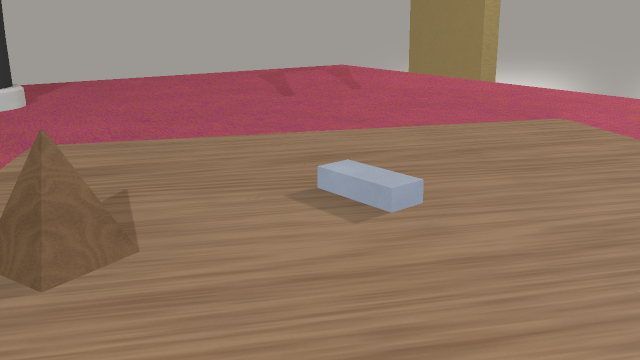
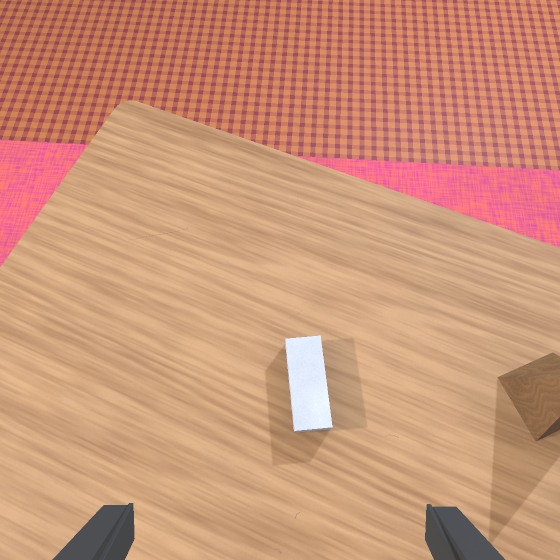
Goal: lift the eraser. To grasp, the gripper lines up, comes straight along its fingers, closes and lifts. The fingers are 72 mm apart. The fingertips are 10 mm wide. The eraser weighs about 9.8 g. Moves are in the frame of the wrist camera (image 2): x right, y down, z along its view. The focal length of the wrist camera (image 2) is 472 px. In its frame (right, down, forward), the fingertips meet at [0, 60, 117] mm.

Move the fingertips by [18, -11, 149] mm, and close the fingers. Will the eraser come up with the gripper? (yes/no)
no

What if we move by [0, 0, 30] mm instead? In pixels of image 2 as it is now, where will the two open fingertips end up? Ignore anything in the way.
[164, 470] and [395, 471]

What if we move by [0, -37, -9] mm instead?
[122, 377] and [437, 378]
